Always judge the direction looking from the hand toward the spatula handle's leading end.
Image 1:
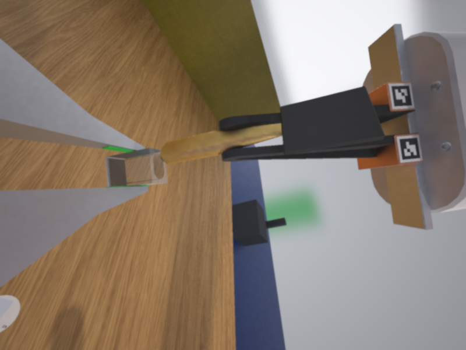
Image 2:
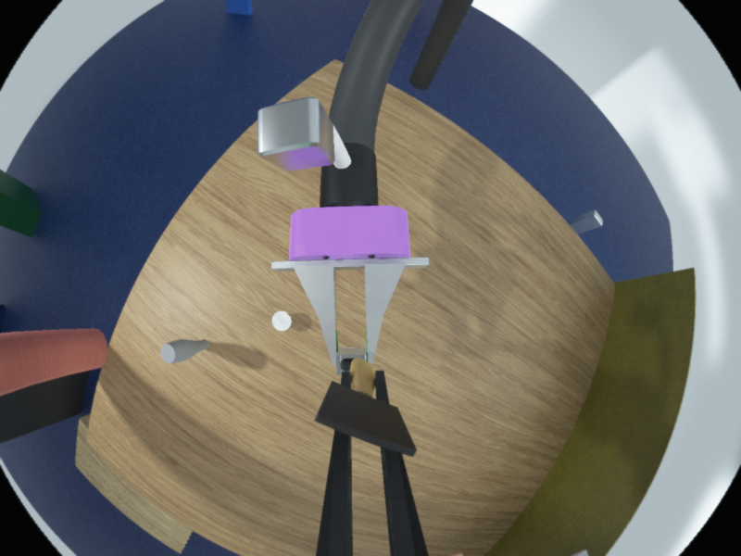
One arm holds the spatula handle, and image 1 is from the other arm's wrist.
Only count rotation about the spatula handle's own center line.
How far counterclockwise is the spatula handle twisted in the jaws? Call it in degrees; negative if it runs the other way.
-26
